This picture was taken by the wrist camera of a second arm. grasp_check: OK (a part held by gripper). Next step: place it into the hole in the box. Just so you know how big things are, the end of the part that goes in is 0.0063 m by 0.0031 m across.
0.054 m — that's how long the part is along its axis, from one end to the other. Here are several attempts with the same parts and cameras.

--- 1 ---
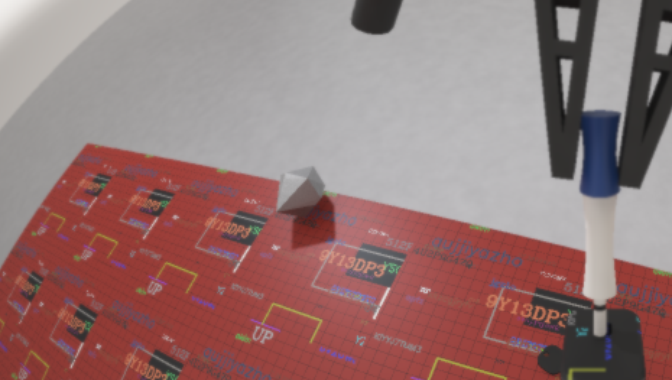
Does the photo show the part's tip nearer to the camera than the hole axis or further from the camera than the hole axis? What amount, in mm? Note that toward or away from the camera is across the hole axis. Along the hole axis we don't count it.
Nearer, 1.2 mm
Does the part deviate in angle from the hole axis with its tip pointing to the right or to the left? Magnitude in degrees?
0 deg
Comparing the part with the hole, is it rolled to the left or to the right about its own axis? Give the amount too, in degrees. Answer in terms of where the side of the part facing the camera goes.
0 deg
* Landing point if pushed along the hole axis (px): (599, 331)
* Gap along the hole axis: 0.3 mm

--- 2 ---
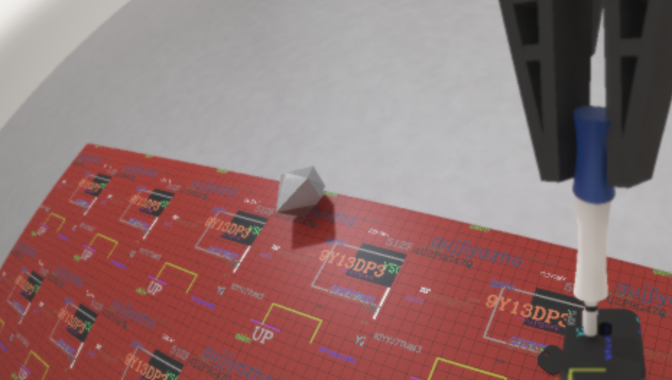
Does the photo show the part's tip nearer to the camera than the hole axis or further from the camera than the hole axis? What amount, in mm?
Nearer, 2.0 mm
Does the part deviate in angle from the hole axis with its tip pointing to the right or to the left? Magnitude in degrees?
Left, 2 deg
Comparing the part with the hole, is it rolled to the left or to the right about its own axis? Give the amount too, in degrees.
Right, 6 deg
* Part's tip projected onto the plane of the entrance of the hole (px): (589, 333)
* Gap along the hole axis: 1.3 mm

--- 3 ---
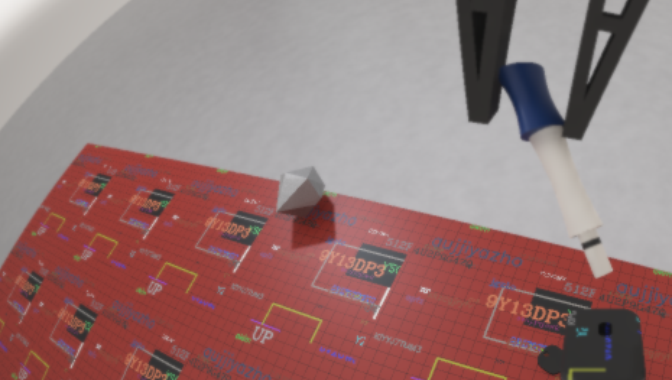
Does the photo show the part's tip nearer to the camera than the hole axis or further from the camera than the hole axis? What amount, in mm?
Nearer, 2.7 mm
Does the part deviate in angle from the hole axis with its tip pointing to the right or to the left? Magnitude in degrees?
Right, 22 deg
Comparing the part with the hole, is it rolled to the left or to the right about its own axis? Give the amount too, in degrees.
Left, 22 deg
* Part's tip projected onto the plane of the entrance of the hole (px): (604, 334)
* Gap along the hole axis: 17.0 mm

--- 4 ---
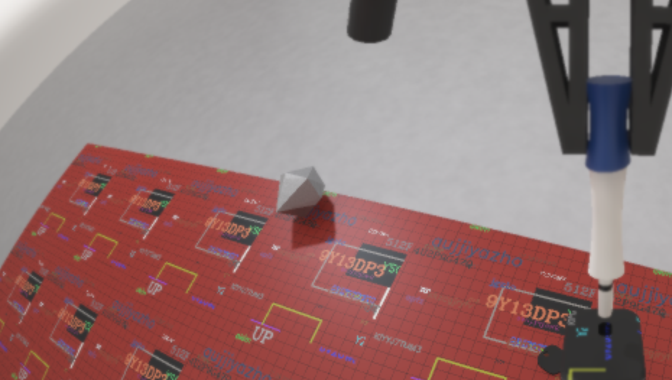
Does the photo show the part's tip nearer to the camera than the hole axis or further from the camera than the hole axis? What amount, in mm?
Nearer, 5.2 mm
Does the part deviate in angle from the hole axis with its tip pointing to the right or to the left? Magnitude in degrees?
Left, 1 deg
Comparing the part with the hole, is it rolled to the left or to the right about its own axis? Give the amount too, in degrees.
Left, 8 deg
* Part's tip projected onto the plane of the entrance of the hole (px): (605, 340)
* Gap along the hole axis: 8.5 mm

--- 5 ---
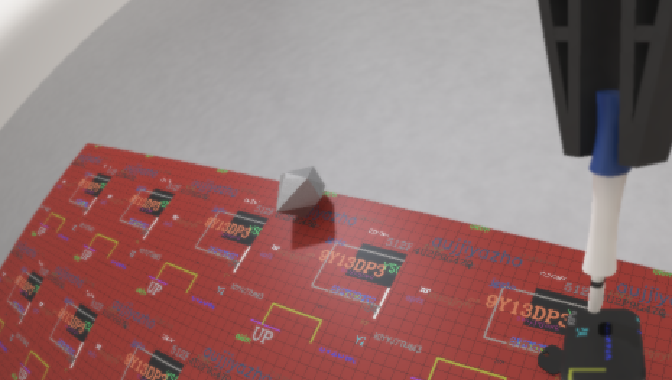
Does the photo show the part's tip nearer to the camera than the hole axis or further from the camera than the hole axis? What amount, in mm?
Further, 3.0 mm
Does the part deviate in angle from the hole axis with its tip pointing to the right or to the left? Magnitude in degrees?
Left, 6 deg
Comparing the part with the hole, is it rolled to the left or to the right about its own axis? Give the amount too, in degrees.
Left, 13 deg
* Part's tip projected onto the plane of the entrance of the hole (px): (595, 322)
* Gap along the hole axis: 4.8 mm

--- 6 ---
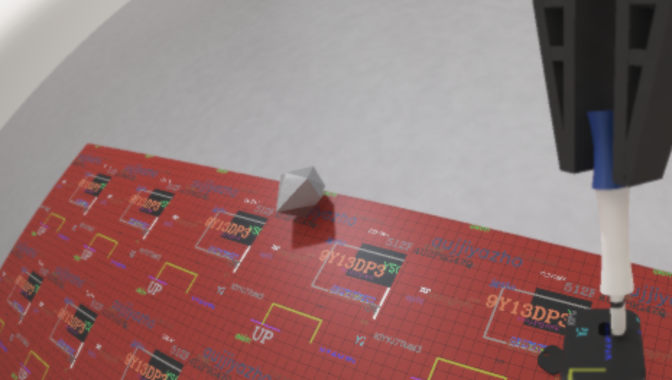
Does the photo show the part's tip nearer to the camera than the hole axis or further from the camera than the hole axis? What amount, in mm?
Nearer, 1.5 mm
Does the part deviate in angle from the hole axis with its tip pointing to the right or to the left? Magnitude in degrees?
Right, 3 deg
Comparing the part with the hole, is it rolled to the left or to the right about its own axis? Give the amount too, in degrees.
Left, 11 deg
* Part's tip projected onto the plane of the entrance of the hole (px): (618, 332)
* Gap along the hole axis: 0.6 mm

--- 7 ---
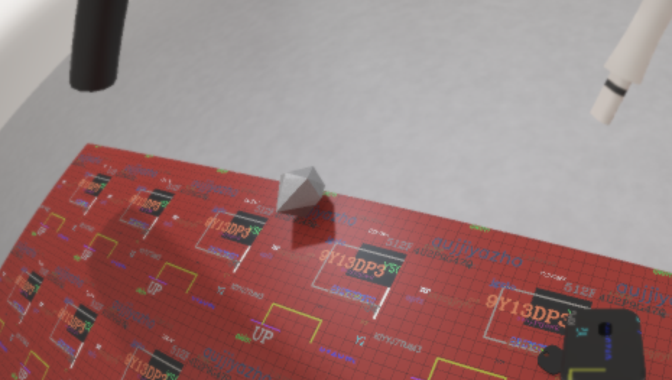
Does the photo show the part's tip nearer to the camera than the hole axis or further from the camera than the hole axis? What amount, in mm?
Further, 1.5 mm
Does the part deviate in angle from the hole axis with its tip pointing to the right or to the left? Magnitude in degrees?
Left, 26 deg
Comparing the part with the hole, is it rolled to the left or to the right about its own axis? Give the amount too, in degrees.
Right, 32 deg
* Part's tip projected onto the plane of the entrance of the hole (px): (600, 325)
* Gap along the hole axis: 52.9 mm

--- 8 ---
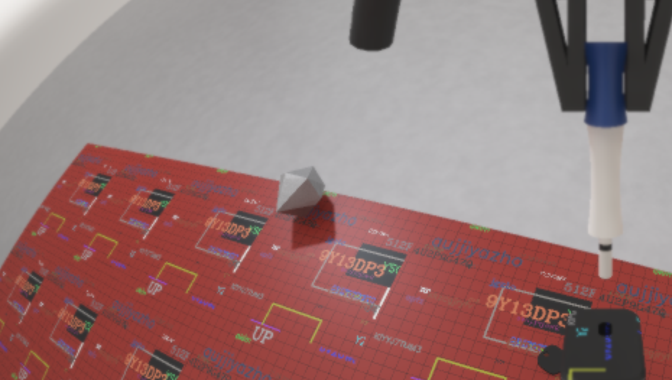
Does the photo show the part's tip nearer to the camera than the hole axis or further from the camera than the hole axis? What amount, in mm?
0.0 mm
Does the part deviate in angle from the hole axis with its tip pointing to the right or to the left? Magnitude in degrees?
0 deg
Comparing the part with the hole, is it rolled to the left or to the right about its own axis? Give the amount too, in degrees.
0 deg
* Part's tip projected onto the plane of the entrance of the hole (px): (605, 329)
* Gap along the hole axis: 16.0 mm
